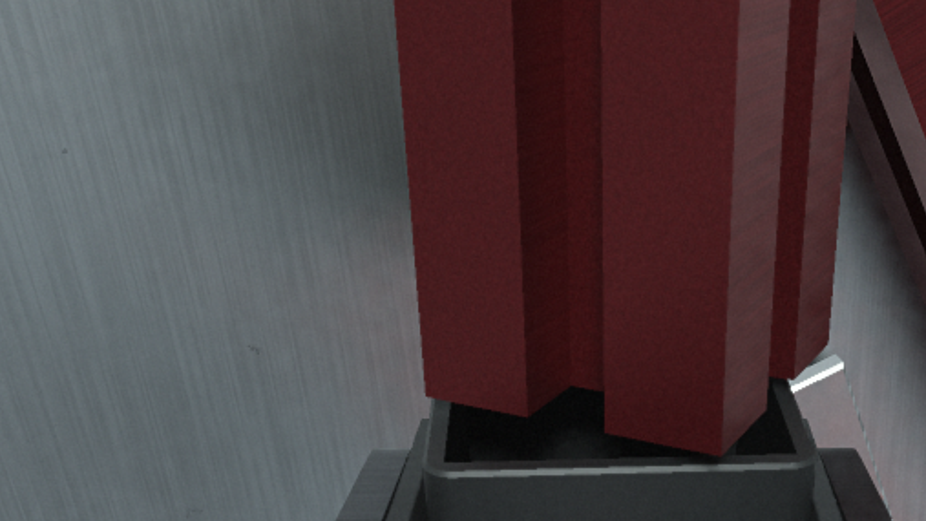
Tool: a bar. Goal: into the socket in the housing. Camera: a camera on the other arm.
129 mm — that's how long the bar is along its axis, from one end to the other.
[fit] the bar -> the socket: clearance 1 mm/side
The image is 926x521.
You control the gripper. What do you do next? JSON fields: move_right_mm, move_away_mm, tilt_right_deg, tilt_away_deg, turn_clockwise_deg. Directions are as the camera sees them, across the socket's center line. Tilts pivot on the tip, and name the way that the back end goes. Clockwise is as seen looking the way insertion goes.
{"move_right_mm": -2.5, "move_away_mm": 1.5, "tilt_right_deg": 1, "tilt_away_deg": -5, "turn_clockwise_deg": -29}
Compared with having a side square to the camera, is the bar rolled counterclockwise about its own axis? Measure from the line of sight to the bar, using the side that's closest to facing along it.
no
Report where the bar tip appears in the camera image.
(636, 369)
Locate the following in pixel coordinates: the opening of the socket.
(611, 378)
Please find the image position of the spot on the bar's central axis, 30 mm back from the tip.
(638, 50)
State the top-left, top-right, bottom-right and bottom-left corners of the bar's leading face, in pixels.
(425, 396), (573, 304), (828, 344), (721, 456)
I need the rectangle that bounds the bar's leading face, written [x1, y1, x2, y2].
[425, 304, 828, 456]
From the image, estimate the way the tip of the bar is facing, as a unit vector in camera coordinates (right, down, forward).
[0.00, 0.89, 0.46]
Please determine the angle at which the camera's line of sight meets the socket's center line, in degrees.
63°
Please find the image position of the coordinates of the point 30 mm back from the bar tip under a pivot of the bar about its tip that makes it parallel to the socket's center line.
(642, 55)
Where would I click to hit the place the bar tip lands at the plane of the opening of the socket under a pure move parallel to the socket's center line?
(636, 385)
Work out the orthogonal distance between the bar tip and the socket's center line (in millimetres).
2.9 mm
